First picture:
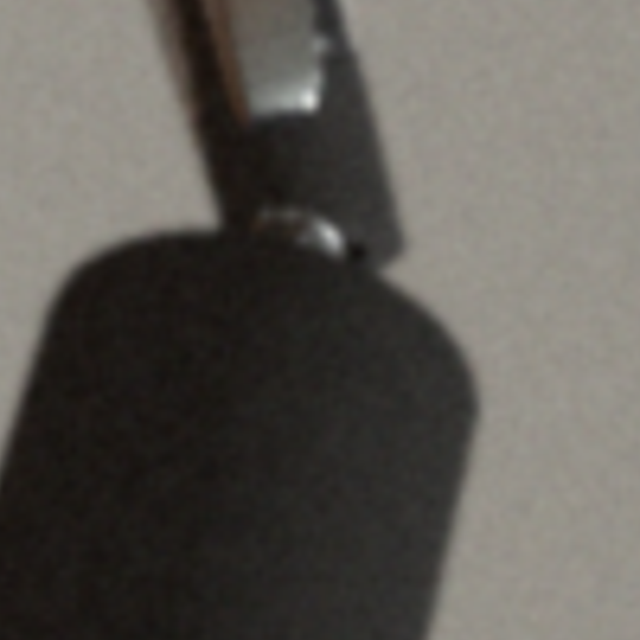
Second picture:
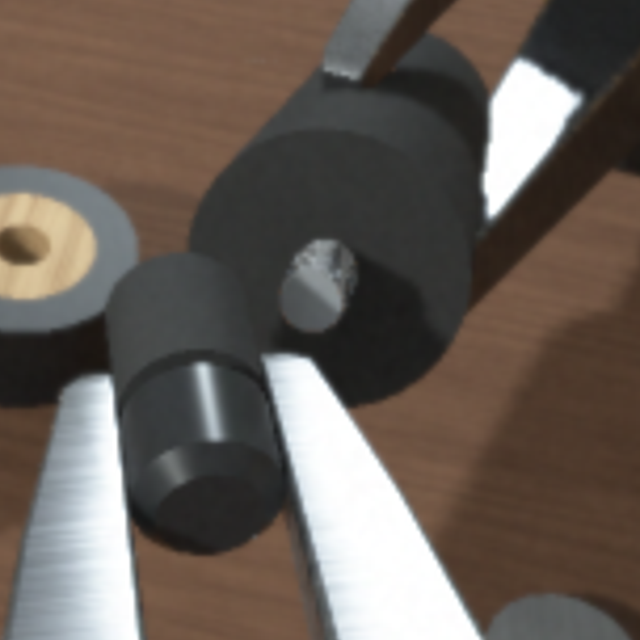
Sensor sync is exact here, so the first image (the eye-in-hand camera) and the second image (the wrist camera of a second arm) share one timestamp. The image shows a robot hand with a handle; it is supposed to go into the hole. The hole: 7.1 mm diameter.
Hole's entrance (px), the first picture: x=318, y=263
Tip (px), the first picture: x=295, y=240
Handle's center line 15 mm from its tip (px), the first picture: x=245, y=425
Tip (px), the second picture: x=310, y=301
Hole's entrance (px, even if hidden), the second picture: x=175, y=308
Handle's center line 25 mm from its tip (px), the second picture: x=342, y=234
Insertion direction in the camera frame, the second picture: [0.11, 0.50, -0.86]
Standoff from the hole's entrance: 3.0 mm
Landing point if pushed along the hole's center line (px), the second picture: x=316, y=323
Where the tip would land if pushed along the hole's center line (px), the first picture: x=286, y=197
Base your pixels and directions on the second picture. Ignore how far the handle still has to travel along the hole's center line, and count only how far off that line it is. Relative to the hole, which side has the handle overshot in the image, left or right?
Right
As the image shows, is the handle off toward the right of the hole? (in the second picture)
Yes
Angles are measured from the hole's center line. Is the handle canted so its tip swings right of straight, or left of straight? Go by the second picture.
Left
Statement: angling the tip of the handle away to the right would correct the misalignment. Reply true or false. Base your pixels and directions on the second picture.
true
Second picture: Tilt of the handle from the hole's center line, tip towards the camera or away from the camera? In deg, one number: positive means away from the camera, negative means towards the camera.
-28
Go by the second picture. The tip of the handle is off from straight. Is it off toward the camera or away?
toward
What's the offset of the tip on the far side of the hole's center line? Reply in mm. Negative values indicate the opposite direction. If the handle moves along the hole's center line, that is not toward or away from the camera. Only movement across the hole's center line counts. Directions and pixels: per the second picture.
+5.1
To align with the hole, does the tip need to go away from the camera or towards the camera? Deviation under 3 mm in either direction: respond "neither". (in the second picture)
Towards
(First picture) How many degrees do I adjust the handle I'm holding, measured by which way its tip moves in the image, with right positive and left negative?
-21°
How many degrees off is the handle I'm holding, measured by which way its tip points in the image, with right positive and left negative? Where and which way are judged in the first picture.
21°
